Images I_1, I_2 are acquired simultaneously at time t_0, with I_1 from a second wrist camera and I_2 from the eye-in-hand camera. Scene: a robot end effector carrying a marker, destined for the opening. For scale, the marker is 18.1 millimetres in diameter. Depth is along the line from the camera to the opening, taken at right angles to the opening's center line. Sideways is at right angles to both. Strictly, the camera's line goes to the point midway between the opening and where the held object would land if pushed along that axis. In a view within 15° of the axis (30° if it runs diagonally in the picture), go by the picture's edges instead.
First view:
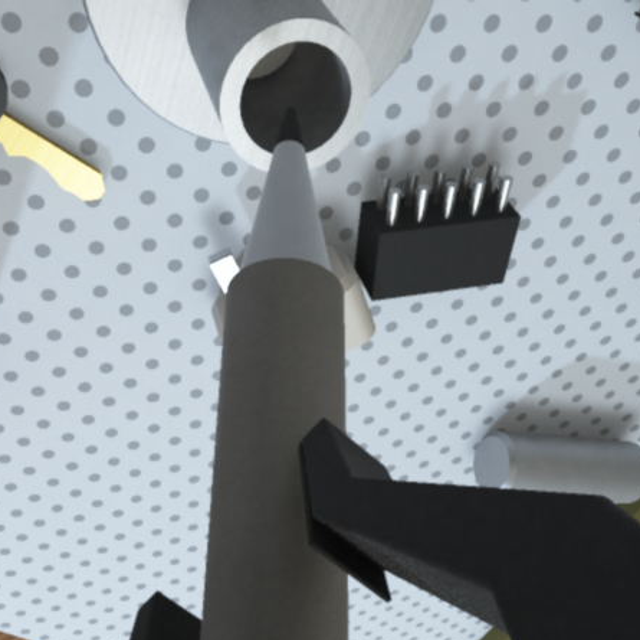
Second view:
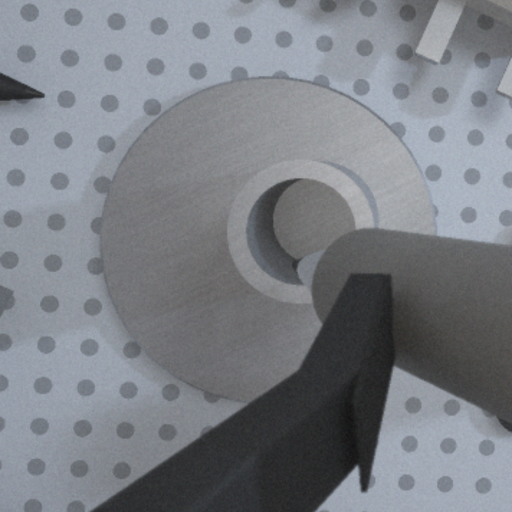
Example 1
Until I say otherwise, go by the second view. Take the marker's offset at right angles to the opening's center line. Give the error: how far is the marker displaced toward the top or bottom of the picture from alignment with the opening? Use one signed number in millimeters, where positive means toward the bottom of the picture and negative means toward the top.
+5.5 mm

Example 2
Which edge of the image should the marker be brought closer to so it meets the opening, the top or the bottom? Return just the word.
top

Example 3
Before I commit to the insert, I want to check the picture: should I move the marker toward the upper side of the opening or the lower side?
Move it toward the upper side in the picture.

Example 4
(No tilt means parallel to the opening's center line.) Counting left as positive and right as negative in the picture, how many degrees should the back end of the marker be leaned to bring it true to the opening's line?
22°

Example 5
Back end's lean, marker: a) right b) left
a

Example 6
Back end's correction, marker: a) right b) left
b
